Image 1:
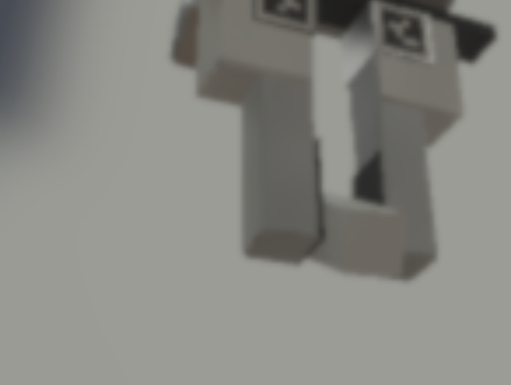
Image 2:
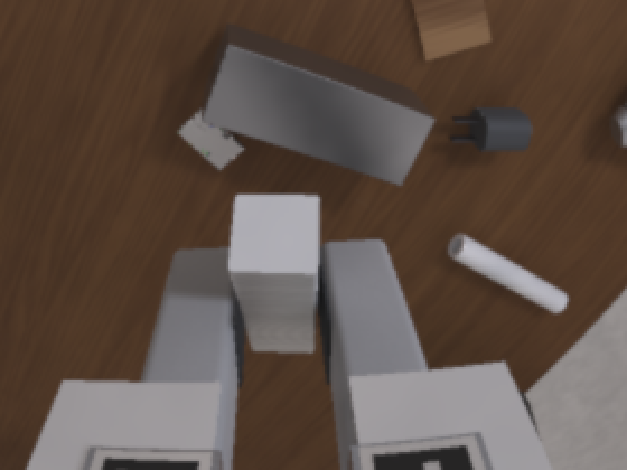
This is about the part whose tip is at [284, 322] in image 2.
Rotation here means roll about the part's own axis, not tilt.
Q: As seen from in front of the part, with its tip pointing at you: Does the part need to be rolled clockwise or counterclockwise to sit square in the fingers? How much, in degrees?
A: 5.4° clockwise
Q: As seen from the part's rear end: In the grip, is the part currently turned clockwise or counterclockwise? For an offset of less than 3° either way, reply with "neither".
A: clockwise
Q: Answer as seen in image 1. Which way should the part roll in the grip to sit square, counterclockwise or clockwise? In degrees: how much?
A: 5.4° clockwise
